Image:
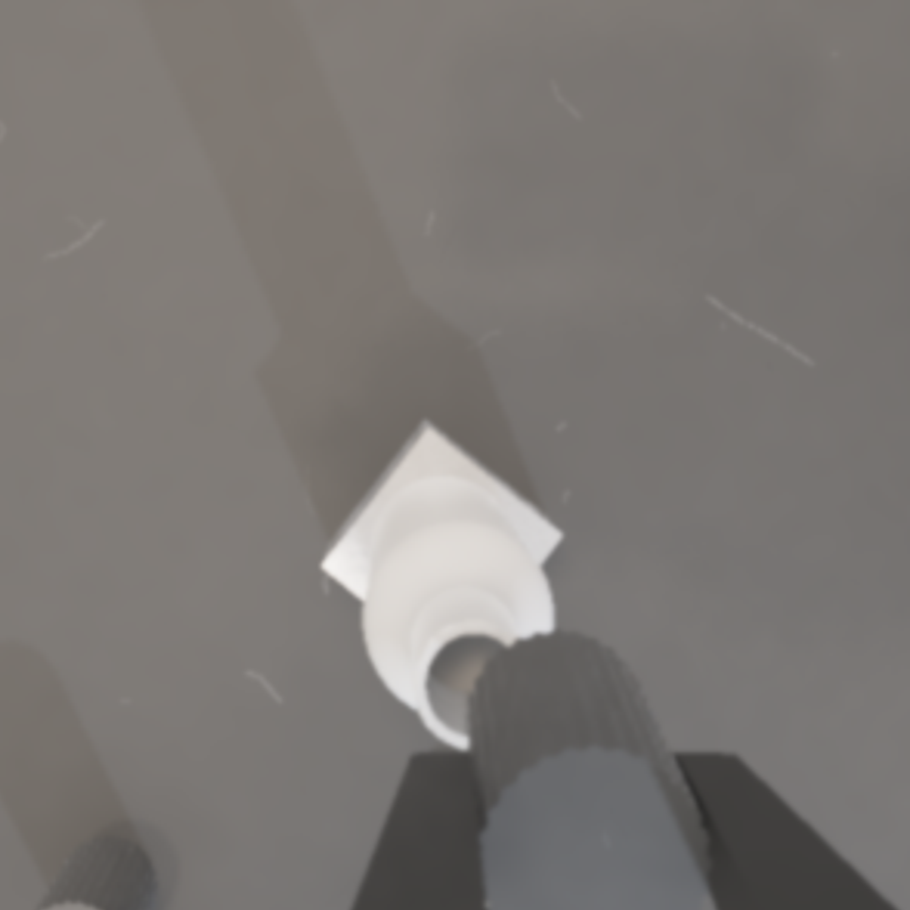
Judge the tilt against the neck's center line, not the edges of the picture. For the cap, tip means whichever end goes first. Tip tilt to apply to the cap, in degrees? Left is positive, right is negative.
+4°

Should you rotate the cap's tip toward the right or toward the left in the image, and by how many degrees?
Toward the left, 4°

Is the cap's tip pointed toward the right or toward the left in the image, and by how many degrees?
Toward the right, 4°

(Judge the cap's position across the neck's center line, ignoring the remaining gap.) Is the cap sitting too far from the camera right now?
Yes

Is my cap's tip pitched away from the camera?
No.

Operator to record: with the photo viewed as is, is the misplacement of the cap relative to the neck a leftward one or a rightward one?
Rightward

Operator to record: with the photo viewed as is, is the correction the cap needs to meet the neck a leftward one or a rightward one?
Leftward

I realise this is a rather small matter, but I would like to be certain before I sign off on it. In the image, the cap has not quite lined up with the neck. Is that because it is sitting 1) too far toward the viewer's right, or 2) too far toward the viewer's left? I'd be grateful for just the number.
1
